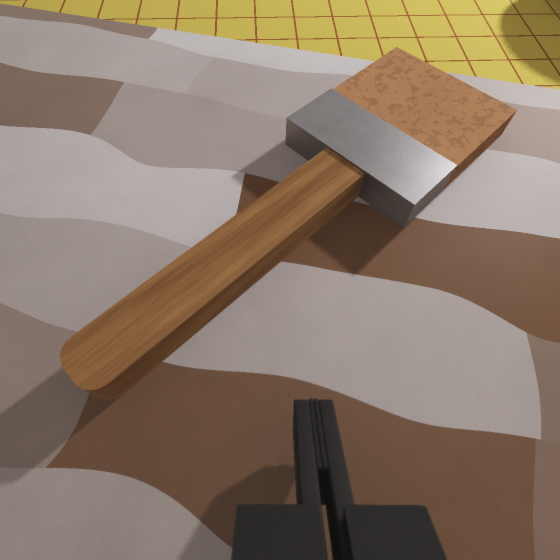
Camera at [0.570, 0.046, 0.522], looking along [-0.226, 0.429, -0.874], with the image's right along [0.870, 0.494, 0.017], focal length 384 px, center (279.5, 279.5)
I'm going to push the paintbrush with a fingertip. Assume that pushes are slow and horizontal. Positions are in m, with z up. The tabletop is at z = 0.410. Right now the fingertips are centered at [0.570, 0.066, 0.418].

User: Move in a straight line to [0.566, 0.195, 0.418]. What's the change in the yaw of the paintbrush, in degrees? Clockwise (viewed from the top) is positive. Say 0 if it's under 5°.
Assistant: -31

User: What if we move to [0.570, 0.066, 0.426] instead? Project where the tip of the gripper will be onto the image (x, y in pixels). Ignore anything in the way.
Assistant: [315, 408]

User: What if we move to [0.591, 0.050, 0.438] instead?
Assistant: [382, 535]
